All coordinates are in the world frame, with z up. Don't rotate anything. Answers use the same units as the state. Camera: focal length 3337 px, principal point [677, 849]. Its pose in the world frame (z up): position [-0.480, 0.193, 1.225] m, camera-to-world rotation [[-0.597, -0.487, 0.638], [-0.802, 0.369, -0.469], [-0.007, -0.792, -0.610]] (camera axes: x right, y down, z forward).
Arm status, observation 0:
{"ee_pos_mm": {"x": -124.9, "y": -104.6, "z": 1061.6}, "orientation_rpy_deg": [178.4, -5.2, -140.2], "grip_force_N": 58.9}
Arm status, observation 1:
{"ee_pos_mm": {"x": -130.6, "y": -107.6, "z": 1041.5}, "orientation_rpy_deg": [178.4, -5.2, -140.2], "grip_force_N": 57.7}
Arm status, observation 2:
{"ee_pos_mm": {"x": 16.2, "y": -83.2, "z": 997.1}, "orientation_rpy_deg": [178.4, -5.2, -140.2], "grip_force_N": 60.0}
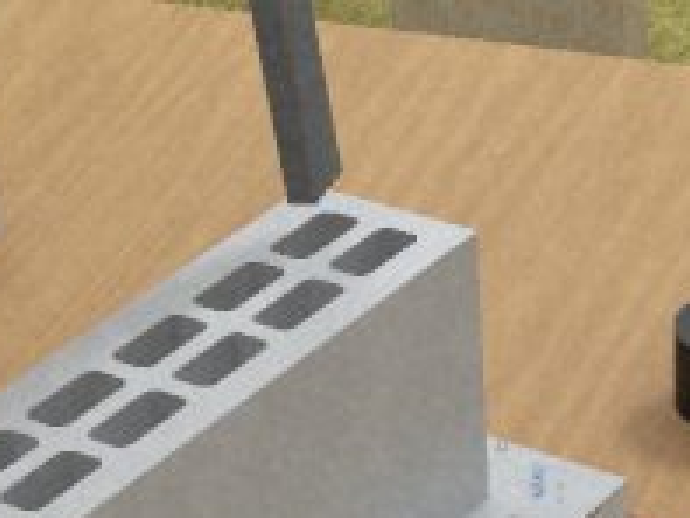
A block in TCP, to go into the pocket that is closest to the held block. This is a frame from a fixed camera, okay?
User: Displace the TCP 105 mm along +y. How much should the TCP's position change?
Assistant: {"x": 0.0, "y": 105.0, "z": 0.0}
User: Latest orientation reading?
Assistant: [178.4, -5.2, -140.2]
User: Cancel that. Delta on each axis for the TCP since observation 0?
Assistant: {"x": 141.1, "y": 21.4, "z": -64.5}
